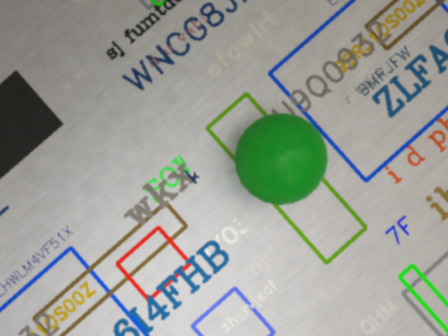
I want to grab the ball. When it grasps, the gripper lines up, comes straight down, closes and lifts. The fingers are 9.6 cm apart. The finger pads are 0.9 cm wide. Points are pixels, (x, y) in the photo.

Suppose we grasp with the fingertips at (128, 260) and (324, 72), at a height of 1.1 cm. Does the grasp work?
No
